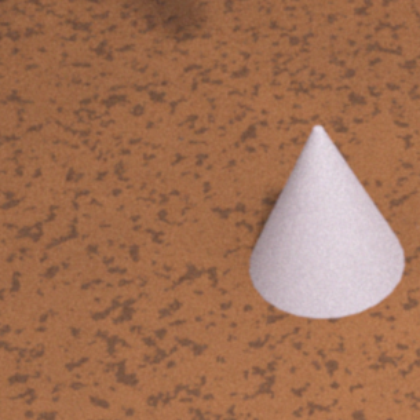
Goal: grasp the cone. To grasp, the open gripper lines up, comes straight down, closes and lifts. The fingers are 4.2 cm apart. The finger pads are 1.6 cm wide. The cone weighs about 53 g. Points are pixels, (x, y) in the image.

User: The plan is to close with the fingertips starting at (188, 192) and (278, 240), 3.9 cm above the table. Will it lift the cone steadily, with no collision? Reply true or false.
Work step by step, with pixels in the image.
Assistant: Way in: clear.
Between the pads: nothing. They close 1.1 cm to the side of it.
Answer: false
